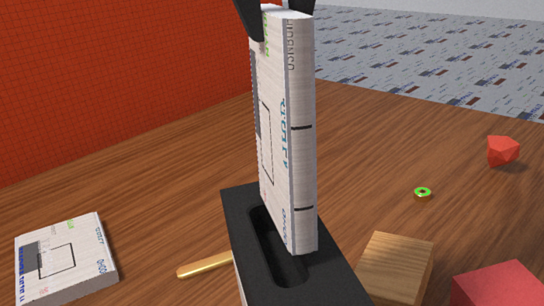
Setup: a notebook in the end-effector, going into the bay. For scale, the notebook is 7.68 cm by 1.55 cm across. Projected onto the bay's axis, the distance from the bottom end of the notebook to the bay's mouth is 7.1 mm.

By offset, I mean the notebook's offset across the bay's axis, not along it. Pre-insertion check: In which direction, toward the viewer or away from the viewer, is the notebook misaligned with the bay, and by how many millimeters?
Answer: Away from the viewer, 8.7 mm
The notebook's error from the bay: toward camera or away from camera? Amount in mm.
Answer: Away from camera, 8.7 mm.
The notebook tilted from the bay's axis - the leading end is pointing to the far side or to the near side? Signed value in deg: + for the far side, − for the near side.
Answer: -4.0
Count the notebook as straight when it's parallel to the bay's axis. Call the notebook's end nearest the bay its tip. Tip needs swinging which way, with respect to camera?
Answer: Away from the camera.
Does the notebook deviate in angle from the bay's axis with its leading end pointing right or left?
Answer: Left
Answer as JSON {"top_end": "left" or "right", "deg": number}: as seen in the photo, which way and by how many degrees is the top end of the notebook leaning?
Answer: {"top_end": "right", "deg": 3.9}
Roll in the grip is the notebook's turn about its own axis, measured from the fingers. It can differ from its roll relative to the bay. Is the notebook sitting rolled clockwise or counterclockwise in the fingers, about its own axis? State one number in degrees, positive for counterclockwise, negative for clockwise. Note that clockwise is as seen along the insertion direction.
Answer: 0.1
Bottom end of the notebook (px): (285, 217)
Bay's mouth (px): (275, 238)
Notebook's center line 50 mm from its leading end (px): (281, 135)
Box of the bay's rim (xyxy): [246, 199, 313, 289]
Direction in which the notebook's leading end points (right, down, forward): [0.00, 0.91, 0.41]
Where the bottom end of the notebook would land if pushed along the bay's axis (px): (287, 227)
